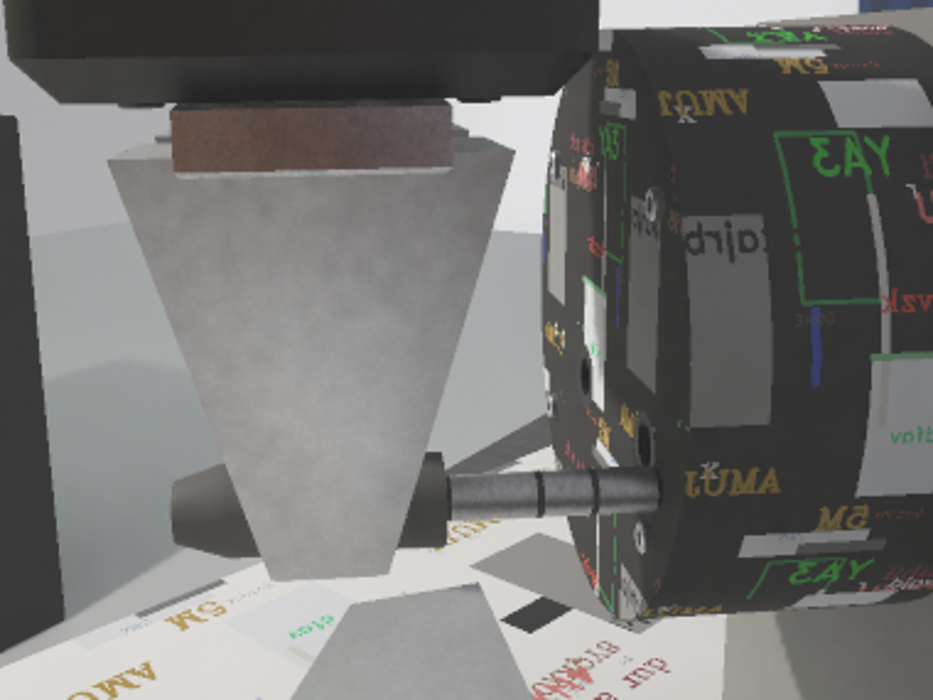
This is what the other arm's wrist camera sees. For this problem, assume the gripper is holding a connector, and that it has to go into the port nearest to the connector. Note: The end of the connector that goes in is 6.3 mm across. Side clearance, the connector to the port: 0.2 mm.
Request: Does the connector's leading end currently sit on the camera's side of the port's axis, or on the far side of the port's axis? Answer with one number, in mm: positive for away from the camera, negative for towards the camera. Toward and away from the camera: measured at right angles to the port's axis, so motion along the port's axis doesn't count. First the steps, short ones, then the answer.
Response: Leading end at (658, 488), port at (644, 445)
Gap along the axis ≈ 0.1 mm
Pushed straight in, it lands at (659, 488)
Its miss has a component of 11.7 px towards the camera
Scale that way ≈ 2.02 px/mm
Offset = 11.7 / 2.02 = 5.8 mm
=> -5.8
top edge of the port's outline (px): (642, 421)
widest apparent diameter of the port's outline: 47 px
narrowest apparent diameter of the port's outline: 13 px
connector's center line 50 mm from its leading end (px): (294, 506)
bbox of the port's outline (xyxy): [638, 421, 651, 468]
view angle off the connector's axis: 74°
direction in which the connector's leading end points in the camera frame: [1.00, -0.04, 0.09]
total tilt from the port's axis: 0°
